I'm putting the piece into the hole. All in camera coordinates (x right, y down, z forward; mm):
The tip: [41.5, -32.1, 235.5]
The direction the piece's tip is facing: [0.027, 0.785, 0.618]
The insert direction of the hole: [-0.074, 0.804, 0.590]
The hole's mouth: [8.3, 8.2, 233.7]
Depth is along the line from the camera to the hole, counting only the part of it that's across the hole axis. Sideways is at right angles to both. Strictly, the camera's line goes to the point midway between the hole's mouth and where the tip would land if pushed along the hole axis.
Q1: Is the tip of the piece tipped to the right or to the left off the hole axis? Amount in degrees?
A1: right, 5°
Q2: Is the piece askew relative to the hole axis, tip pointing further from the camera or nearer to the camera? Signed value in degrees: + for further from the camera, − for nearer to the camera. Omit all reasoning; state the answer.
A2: +3
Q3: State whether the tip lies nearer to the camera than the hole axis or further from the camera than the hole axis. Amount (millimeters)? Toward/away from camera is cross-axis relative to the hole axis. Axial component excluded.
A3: further, 30.1 mm
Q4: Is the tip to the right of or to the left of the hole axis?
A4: right
